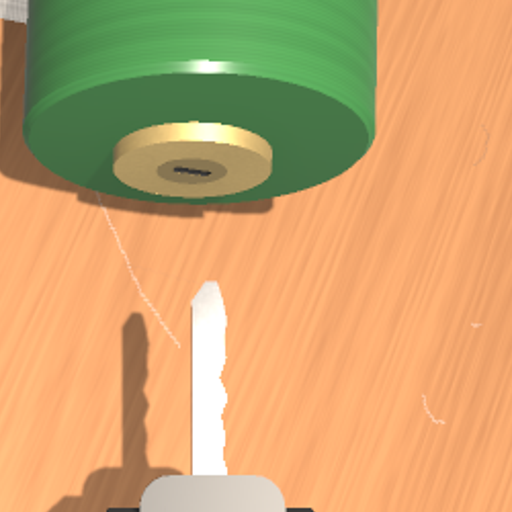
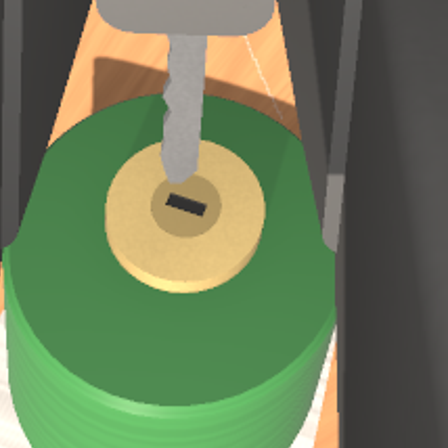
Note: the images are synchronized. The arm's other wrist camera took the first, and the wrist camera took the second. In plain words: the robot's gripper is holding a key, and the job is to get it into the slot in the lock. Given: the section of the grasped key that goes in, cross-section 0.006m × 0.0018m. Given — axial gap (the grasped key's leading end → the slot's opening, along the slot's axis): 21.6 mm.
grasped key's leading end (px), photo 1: [210, 282]
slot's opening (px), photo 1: [191, 171]
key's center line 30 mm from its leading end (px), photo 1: [211, 473]
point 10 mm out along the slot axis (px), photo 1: [190, 229]
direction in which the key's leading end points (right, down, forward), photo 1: [0.00, -1.00, 0.05]
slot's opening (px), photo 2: [186, 204]
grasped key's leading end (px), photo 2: [176, 177]
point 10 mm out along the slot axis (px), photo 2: [191, 166]
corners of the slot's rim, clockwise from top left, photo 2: [170, 192], [207, 204], [202, 217], [165, 204]
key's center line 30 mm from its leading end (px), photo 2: [184, 28]
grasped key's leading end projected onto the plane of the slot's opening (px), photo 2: [166, 263]
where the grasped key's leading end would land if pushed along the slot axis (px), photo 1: [214, 148]
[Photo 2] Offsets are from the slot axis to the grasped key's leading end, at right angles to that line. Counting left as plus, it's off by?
2 mm
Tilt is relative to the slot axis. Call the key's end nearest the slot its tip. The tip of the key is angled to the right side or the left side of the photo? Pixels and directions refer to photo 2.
It is angled to the right side.
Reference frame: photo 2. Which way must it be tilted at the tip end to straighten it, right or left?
left
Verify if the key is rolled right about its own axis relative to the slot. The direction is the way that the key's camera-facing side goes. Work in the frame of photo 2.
yes
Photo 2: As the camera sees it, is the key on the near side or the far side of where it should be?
the near side
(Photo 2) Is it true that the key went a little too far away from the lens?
No
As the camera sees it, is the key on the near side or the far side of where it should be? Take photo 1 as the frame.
the near side
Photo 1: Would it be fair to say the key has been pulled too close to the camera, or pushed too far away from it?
pulled
